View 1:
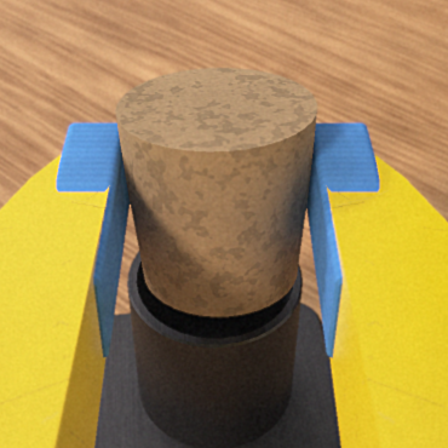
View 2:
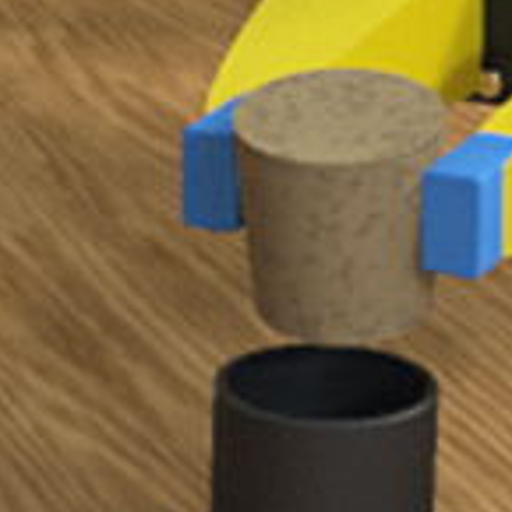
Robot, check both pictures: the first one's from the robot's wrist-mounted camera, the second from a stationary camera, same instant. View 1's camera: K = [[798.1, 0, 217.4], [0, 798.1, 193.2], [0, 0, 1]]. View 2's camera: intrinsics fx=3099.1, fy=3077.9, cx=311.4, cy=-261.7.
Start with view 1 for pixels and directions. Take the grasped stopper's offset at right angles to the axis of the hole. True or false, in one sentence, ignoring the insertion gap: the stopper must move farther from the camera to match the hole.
True, it must move farther from the camera.
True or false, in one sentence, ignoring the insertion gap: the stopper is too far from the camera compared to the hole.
False, it is not too far from the camera.
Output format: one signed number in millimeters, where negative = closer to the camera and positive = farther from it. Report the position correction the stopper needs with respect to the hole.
7.7
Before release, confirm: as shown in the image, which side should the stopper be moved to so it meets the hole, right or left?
Left
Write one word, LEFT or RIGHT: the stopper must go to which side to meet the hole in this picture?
LEFT
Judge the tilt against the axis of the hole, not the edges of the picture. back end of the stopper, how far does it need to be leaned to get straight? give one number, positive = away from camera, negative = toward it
-11°
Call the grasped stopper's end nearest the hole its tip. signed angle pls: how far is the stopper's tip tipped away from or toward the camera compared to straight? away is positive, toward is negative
-11°
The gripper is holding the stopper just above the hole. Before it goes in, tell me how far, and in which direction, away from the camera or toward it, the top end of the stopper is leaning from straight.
11 degrees, away from the camera
